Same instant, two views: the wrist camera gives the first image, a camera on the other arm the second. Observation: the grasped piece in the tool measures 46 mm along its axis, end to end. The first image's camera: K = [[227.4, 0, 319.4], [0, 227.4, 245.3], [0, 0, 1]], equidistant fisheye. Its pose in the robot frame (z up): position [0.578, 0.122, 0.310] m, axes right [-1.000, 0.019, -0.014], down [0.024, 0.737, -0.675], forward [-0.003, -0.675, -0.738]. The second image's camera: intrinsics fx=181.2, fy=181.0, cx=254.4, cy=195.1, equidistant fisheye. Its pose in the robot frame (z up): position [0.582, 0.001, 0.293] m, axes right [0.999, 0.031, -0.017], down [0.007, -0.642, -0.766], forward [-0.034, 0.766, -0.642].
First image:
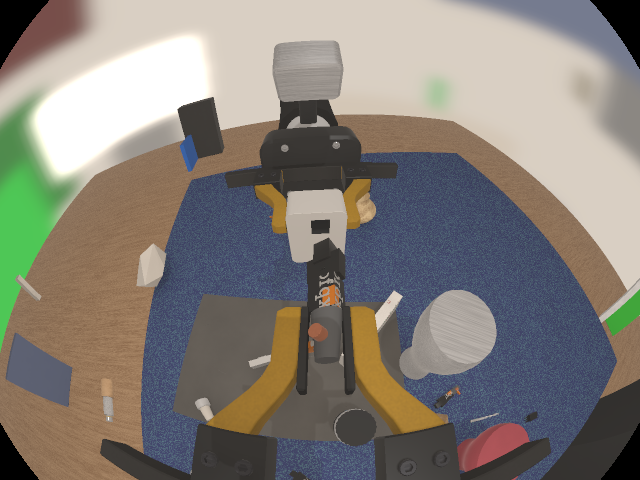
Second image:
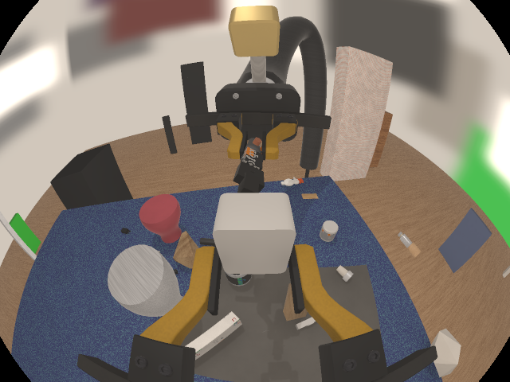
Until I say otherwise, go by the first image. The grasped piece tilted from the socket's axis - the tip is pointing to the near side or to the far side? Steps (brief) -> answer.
If it were straight, the grasped piece would be seen about 47° from end-on
It's seen about 42° from end-on
Its back end leans 47 - 42 = 5° to the near side, so its tip points to the far side
So: far side
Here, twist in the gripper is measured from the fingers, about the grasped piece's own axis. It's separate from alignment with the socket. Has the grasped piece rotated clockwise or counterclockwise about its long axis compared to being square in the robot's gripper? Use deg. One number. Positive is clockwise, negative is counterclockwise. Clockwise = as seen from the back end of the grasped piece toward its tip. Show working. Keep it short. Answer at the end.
Across its tip, its midline runs from [318, 249] to [333, 242]
Square in the fingers, that would run from [317, 246] to [334, 246]
So it's rolled about 31° counterclockwise
So: -31
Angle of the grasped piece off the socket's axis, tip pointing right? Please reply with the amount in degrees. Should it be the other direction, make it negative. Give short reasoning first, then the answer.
Tip at [325, 246]
30 mm back along its center line: [326, 310]
If it were straight, that would be at [331, 314]
The difference has a component of 5.1 px left
At about 3.19 px/mm, that's 5.1 / 3.19 = 1.6 mm
Its back end leans asin(1.6 / 30) = 3° that way, so its tip points right
So: 3
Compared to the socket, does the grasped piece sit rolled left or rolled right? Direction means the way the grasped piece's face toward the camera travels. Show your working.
Across its tip, its midline runs from [318, 249] to [333, 242]
Matched to the socket, that would run from [317, 246] to [334, 246]
So it's rolled about 31° left
So: left
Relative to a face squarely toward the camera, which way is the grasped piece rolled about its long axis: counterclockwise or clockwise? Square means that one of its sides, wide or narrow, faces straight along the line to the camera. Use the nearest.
counterclockwise
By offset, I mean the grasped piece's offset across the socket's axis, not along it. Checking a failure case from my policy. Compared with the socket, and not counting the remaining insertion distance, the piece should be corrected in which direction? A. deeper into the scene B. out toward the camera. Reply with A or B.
B
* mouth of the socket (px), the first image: [320, 227]
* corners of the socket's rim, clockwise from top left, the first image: [310, 220], [329, 219], [329, 233], [311, 234]
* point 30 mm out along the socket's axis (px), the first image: [325, 287]
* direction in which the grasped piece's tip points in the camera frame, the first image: [0.01, -0.66, 0.75]
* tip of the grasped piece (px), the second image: [247, 195]
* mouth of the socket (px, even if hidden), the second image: [250, 208]
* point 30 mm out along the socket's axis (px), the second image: [251, 166]
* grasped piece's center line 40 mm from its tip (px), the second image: [253, 147]
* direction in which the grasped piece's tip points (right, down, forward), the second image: [-0.06, 0.72, -0.69]
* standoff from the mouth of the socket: 9.6 mm
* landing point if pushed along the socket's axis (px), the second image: [246, 211]
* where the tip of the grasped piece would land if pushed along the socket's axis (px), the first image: [324, 229]
